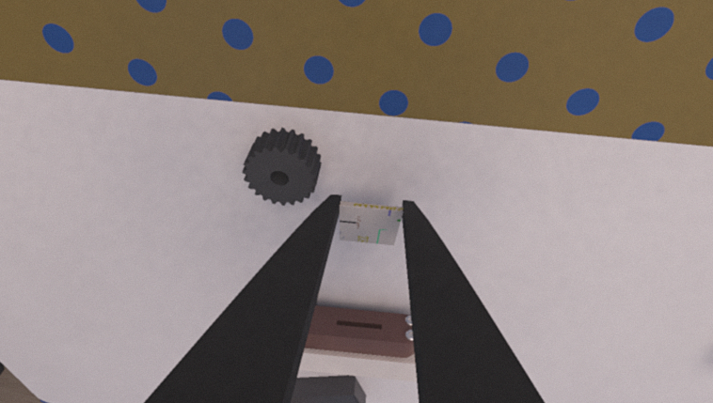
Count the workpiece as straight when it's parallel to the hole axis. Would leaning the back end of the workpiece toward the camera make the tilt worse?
Yes
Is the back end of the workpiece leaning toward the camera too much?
Yes
